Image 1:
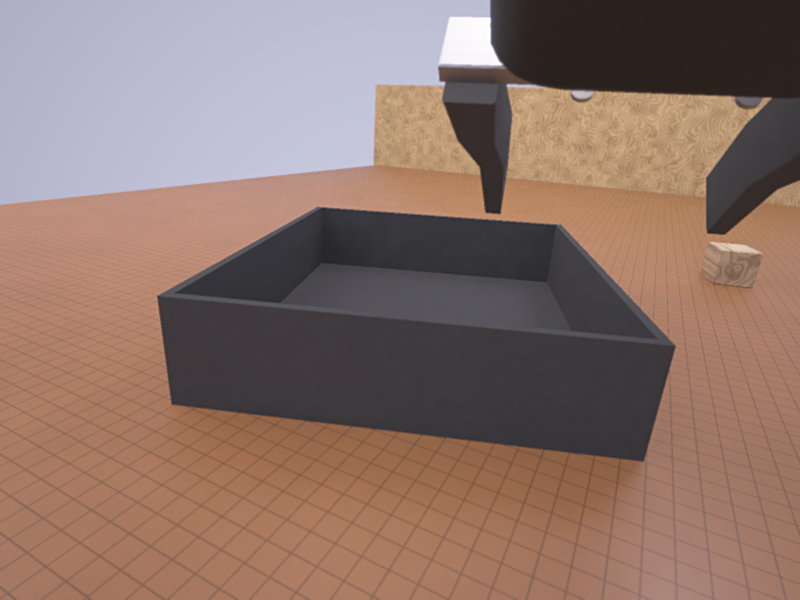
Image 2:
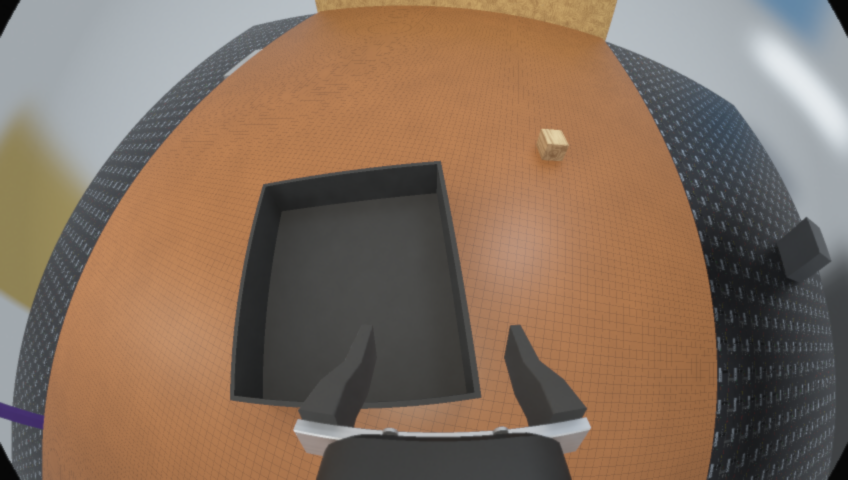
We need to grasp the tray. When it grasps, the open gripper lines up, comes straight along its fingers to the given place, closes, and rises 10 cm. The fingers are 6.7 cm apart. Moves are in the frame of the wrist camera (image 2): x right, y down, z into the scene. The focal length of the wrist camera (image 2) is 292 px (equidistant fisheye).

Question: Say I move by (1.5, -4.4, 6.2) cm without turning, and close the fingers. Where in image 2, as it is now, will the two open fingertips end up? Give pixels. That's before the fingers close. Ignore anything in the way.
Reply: (410, 250) and (505, 250)

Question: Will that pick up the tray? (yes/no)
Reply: no
